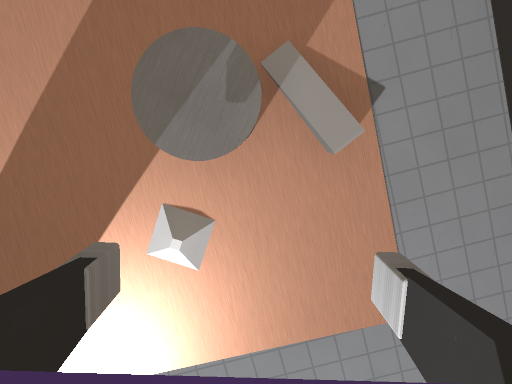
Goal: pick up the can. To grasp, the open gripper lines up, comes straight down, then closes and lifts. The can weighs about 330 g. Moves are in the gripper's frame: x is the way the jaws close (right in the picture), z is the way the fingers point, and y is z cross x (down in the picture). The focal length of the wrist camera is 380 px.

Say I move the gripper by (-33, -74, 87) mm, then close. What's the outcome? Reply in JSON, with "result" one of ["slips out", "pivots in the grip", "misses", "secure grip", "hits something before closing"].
{"result": "secure grip"}

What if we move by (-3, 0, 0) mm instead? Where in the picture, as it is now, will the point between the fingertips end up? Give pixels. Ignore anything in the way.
(240, 272)

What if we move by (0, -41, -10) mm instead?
(251, 165)

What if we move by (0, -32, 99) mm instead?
(251, 165)

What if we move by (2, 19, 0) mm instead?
(251, 320)
